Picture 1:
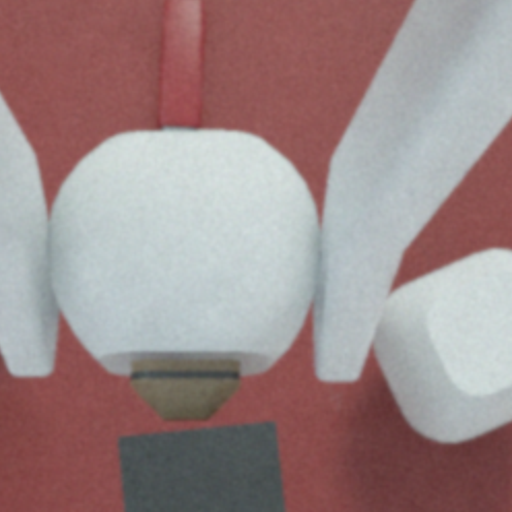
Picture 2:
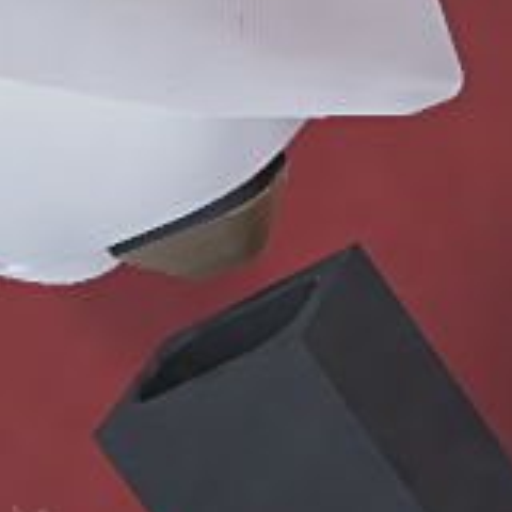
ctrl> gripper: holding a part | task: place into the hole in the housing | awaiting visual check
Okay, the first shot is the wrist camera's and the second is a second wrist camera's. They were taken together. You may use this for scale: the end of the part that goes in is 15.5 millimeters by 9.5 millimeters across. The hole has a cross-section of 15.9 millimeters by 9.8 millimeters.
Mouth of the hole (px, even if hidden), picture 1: (196, 433)
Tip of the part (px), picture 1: (186, 419)
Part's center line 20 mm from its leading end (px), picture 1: (186, 281)
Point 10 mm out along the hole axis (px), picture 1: (188, 360)
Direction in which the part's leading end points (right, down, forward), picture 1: [0.00, 1.00, -0.10]
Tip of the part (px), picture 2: (229, 260)
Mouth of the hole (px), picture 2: (225, 338)
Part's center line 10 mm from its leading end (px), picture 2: (166, 154)
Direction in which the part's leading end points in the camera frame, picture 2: [0.50, 0.85, 0.16]
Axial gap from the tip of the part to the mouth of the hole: 3 mm
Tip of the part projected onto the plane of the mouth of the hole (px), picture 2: (251, 290)
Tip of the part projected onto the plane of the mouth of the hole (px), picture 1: (188, 440)

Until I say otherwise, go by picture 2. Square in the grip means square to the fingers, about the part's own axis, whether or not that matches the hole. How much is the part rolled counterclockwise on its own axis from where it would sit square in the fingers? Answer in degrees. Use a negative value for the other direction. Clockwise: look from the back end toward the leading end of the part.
0

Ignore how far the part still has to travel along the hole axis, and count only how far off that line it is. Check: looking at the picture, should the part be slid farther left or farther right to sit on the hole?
Farther left

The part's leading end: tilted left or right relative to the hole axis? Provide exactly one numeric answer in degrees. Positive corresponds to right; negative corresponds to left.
-5

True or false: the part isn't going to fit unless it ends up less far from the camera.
True

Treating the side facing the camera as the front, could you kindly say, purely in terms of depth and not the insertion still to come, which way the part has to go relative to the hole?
Toward the front

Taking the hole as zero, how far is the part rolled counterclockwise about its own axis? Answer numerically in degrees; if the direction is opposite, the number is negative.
-2

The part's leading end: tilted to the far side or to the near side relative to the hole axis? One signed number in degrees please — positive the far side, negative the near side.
3

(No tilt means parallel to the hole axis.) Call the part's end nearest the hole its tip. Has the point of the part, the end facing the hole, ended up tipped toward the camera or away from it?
Away from it

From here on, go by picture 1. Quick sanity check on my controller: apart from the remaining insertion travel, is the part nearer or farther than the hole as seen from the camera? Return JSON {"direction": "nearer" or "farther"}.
{"direction": "farther"}

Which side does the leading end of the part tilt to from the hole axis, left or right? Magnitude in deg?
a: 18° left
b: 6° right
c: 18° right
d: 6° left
d
